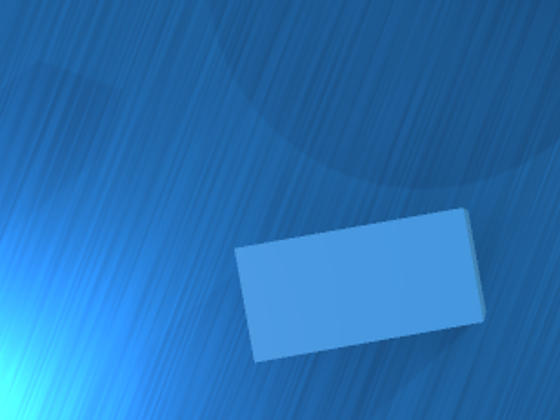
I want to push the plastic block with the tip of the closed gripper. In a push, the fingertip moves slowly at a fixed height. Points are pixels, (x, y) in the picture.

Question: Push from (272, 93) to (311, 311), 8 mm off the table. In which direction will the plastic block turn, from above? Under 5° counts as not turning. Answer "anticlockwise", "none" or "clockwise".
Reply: anticlockwise

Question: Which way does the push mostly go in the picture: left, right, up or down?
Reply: down
